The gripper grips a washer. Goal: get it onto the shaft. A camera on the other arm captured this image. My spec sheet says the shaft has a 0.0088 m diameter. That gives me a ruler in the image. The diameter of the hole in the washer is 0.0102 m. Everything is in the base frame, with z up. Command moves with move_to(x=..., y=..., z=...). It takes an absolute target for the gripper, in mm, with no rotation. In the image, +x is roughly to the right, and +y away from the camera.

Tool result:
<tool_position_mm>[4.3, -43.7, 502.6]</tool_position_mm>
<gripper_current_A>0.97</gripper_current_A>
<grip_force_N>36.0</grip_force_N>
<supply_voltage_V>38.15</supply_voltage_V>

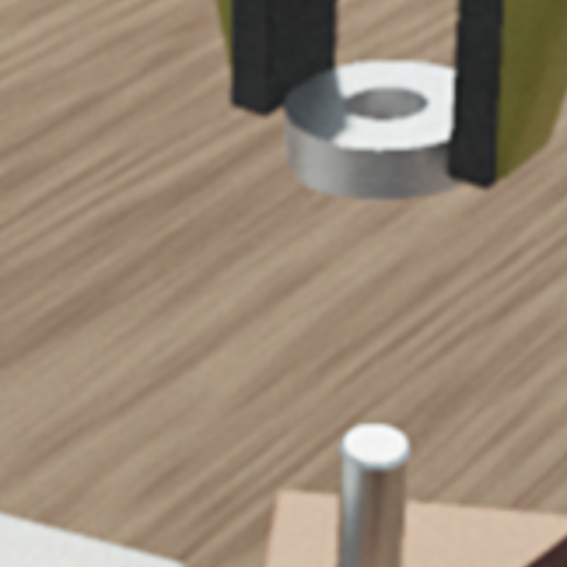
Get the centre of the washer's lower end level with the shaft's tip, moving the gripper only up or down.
move_to(x=4.3, y=-43.7, z=461.7)
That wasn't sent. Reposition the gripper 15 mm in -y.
move_to(x=4.3, y=-58.7, z=502.6)
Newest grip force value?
36.0 N
